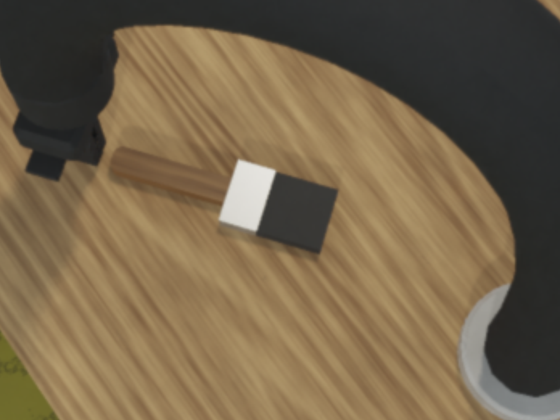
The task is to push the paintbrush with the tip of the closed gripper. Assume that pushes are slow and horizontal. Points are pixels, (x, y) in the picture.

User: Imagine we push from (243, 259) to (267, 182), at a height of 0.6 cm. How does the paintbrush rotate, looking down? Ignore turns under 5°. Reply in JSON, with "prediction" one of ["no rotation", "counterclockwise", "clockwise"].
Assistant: {"prediction": "counterclockwise"}
